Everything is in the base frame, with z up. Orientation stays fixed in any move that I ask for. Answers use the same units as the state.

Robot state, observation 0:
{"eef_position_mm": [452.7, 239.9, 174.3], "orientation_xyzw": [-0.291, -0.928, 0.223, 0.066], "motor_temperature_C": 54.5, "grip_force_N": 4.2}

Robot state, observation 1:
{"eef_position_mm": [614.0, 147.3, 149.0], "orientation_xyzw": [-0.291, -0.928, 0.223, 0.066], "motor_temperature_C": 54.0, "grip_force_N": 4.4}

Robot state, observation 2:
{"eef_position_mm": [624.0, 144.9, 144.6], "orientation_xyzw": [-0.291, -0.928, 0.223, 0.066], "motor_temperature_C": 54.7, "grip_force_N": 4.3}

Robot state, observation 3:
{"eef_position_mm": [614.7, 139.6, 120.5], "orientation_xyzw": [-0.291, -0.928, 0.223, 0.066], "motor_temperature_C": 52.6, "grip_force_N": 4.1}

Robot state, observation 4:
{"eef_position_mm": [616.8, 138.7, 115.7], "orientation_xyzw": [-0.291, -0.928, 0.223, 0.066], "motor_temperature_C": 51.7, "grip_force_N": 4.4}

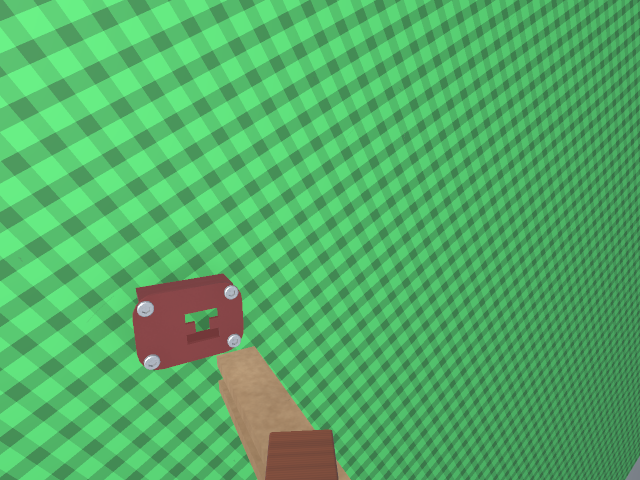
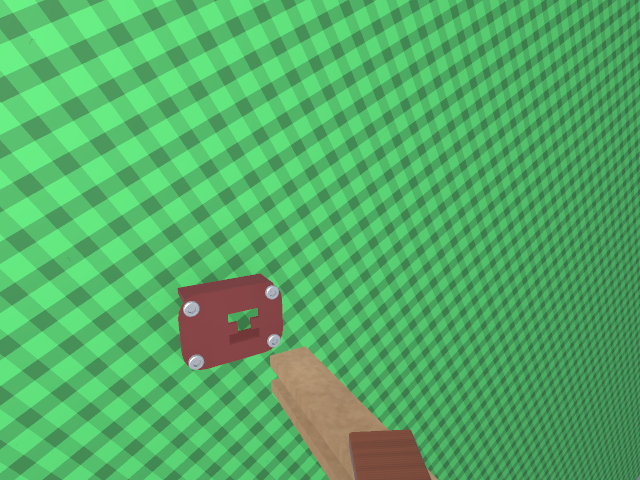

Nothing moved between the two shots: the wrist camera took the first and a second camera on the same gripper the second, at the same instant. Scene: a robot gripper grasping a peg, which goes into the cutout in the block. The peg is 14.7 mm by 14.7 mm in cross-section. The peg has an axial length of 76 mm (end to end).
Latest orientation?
[-0.291, -0.928, 0.223, 0.066]
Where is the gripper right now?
[616.8, 138.7, 115.7]
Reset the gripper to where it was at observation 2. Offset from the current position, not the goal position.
[7.2, 6.2, 28.9]
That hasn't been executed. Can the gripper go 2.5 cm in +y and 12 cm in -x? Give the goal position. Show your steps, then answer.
Now at [616.8, 138.7, 115.7]
Move by [-120.0, 25.0, 0.0]
x: 616.8 - 120.0 = 496.8
y: 138.7 + 25.0 = 163.7
z: 115.7 + 0.0 = 115.7
Answer: [496.8, 163.7, 115.7]
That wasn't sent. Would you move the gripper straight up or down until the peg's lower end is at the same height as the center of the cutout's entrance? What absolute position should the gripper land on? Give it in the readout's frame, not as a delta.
[616.8, 138.7, 74.4]
